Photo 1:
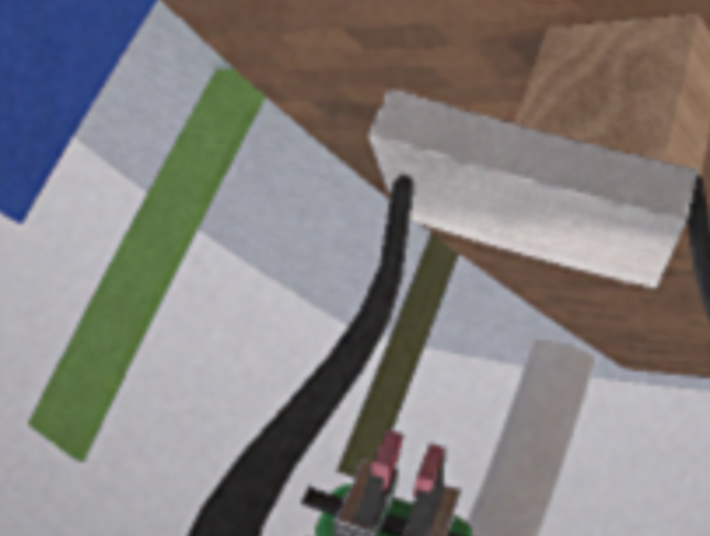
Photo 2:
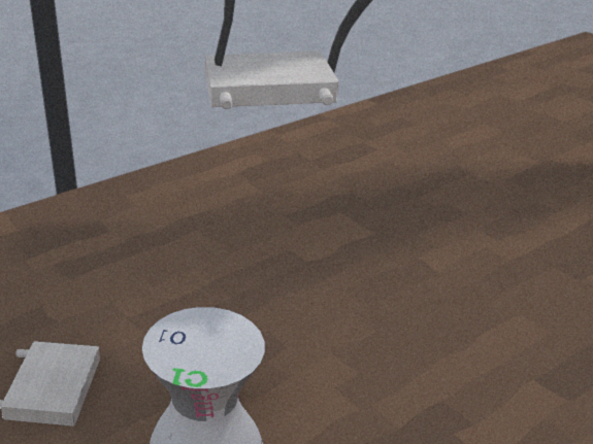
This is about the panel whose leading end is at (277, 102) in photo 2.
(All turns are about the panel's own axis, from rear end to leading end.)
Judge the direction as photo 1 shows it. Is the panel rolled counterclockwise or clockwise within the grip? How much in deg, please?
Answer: 17 deg clockwise

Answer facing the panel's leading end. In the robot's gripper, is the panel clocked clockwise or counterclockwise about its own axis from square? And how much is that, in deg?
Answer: 17 deg counterclockwise

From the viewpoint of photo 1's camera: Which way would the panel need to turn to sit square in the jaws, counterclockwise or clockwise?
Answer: Counterclockwise

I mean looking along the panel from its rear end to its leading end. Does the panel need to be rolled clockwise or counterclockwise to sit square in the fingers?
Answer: Counterclockwise
